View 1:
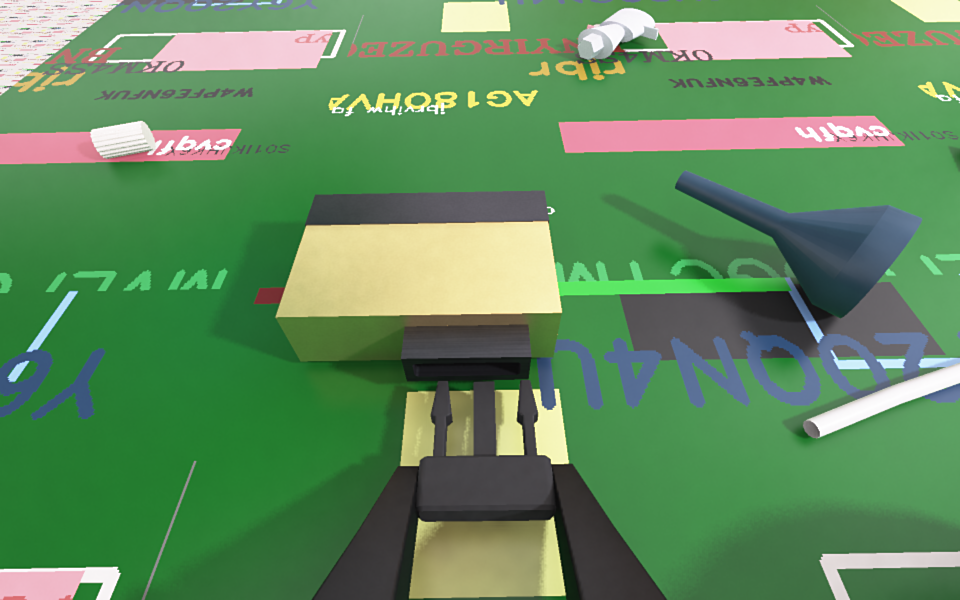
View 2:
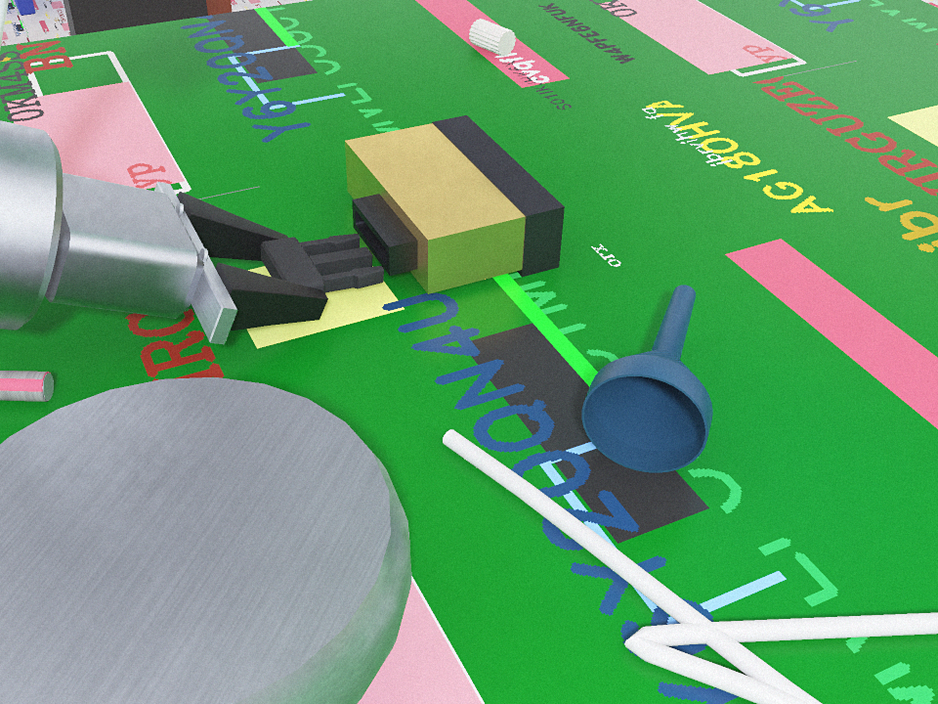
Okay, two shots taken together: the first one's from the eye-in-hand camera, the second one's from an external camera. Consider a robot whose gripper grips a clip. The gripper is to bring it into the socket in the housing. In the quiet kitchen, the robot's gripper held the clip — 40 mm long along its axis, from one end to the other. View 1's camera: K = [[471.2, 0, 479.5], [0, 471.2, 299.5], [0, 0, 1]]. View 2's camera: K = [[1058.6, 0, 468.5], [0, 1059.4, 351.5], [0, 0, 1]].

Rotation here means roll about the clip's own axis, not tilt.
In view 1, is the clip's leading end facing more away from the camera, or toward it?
away
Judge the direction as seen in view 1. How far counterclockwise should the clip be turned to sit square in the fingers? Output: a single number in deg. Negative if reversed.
0
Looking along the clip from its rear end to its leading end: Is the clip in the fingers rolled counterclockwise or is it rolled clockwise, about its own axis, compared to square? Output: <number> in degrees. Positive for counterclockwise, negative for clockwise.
0
